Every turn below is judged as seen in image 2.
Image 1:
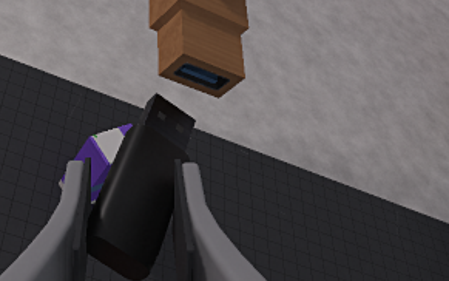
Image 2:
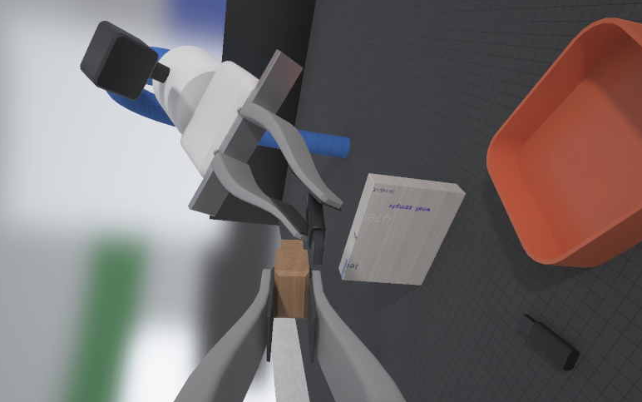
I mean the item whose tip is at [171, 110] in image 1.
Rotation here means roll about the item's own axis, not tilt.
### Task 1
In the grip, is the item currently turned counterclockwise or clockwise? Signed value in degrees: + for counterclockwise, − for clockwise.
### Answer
30.8
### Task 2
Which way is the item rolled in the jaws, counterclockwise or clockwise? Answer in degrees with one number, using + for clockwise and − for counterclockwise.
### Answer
-30.8
